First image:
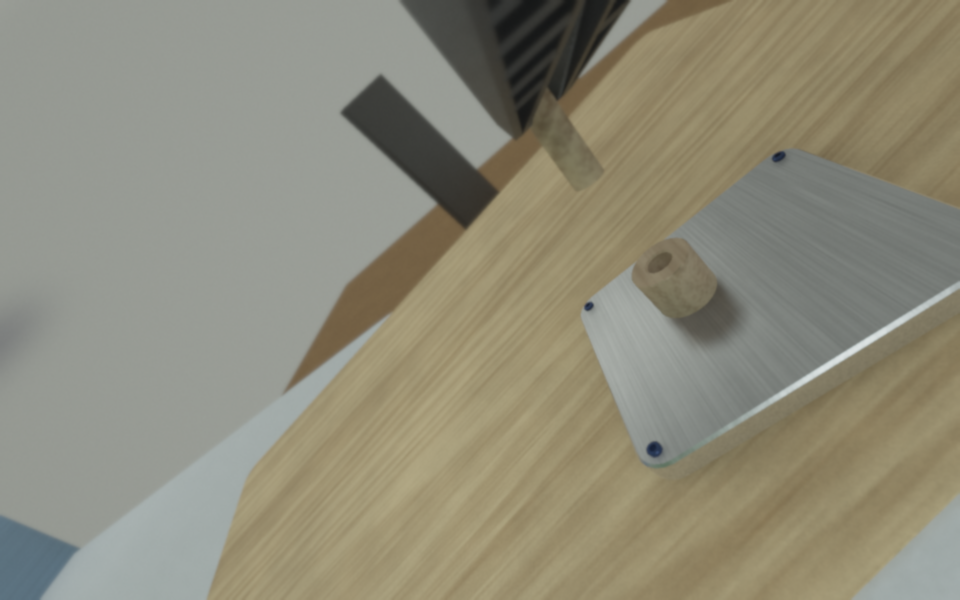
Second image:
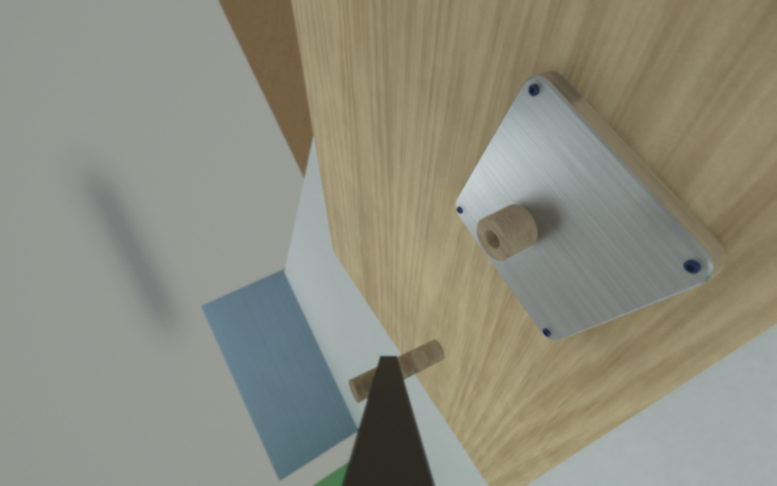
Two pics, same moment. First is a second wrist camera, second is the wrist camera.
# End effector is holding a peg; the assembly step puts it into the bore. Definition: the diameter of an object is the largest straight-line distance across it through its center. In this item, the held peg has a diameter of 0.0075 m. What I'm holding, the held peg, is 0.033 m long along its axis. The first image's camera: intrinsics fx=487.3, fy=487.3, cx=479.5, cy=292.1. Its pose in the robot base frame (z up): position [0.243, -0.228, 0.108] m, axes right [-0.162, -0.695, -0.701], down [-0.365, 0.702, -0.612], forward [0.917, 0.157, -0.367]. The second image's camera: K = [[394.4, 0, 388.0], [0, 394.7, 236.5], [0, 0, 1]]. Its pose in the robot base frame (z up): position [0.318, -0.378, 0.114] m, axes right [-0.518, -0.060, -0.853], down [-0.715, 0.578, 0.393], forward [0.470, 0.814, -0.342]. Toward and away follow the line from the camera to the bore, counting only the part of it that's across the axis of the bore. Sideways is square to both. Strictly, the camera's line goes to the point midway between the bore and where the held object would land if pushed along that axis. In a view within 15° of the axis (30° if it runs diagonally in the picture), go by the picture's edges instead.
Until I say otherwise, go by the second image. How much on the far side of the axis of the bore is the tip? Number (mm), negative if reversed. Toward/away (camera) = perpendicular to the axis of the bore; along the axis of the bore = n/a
-4.0

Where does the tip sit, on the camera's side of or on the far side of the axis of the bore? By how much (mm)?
Camera's side, 4.0 mm

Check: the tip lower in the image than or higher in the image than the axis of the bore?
Lower

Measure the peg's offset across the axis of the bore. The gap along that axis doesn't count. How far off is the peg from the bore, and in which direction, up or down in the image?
25.5 mm down

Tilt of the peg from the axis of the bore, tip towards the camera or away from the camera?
Away

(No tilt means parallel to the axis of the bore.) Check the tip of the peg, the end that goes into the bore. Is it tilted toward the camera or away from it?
Away from it

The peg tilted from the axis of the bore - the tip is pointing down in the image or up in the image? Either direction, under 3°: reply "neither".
Down
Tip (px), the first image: (589,180)
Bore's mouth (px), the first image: (658,261)
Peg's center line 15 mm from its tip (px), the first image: (549,123)
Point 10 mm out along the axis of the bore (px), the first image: (639,239)
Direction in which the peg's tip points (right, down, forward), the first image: [0.63, 0.70, 0.33]
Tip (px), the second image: (438,349)
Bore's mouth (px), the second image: (491,240)
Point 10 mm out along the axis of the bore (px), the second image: (472,249)
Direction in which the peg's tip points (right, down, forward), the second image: [0.87, -0.29, 0.40]
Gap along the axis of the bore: 44.4 mm
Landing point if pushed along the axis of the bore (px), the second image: (531,293)
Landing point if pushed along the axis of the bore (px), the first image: (698,302)
